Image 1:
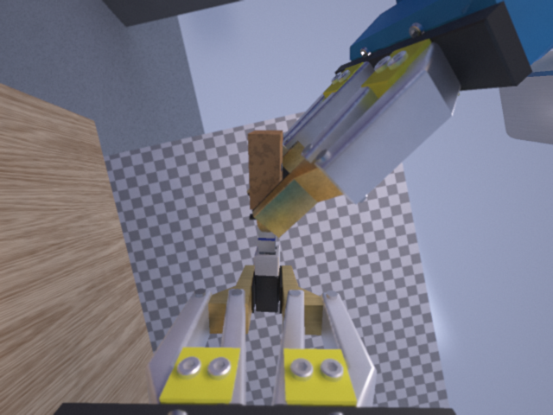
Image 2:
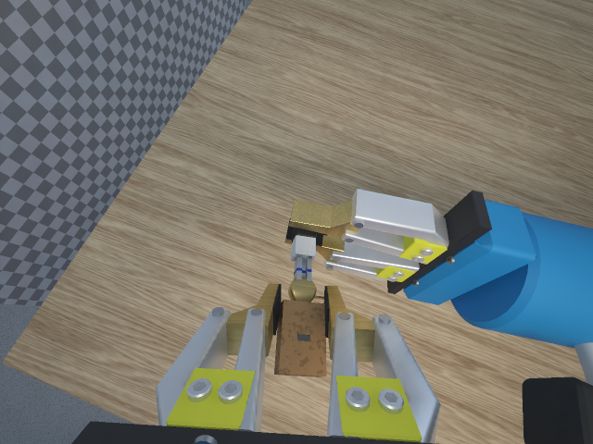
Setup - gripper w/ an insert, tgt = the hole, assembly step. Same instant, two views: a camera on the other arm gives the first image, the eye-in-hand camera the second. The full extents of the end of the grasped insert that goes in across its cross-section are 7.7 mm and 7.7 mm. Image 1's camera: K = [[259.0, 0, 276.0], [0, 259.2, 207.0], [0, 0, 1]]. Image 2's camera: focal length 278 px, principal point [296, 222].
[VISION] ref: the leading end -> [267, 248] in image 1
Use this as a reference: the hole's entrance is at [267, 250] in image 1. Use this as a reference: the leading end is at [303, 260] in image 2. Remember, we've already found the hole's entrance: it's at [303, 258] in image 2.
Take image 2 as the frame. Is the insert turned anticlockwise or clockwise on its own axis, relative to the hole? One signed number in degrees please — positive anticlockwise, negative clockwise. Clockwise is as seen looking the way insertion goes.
0
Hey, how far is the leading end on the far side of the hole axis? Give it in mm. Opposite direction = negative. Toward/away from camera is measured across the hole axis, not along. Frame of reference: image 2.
0.1
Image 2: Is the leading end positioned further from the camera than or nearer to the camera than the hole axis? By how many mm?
further, 0.1 mm
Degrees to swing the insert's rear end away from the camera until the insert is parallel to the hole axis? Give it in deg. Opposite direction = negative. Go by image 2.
0
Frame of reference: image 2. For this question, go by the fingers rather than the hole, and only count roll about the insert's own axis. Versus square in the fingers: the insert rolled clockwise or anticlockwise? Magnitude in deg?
clockwise, 15°
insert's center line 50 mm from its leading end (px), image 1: [266, 140]
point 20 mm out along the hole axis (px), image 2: [302, 296]
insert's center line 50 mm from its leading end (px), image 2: [299, 366]
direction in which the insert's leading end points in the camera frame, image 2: [0.04, -0.85, 0.53]
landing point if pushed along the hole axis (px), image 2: [303, 258]
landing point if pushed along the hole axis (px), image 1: [267, 250]
